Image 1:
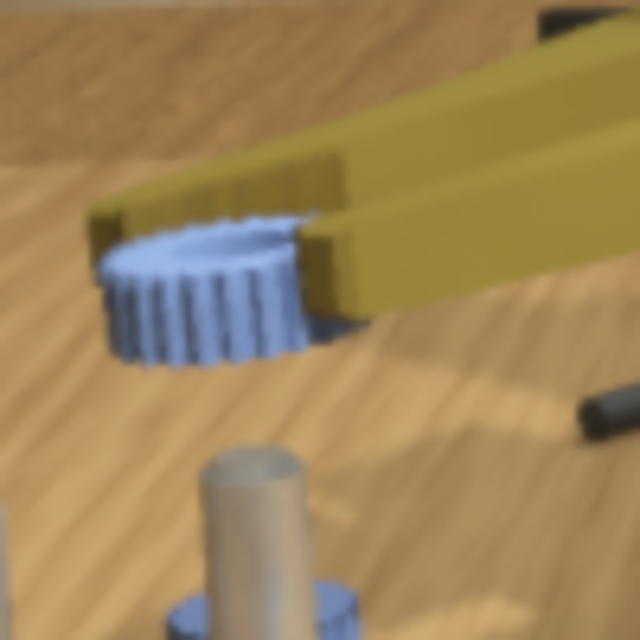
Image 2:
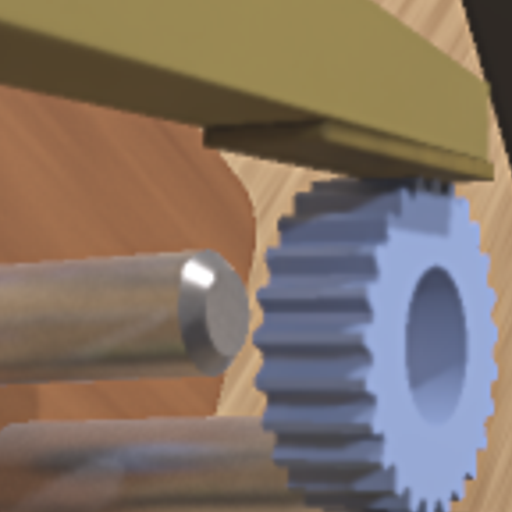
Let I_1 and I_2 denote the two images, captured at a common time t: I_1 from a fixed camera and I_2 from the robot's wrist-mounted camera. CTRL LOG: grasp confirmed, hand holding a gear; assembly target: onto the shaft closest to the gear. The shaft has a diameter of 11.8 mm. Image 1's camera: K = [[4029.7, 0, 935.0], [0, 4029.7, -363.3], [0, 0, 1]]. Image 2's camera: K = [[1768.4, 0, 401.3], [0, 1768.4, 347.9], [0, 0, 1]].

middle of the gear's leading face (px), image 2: [333, 346]
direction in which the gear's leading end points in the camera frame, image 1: [0.09, 0.99, 0.06]

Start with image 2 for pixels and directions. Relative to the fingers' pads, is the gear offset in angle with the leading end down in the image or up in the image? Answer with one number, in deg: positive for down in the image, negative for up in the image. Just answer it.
0
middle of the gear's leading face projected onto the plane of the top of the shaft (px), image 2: [212, 351]
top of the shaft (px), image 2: [228, 312]

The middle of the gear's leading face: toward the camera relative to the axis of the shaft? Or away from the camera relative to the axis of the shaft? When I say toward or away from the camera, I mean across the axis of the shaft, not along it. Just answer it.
toward

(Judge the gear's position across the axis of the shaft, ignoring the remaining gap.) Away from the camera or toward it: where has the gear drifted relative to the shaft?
Toward it
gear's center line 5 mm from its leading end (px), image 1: [238, 289]
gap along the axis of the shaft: 12.3 mm
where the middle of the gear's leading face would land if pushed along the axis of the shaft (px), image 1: [250, 442]
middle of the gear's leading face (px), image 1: [242, 333]

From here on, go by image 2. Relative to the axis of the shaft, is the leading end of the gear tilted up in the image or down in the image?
up
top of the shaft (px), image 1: [250, 454]
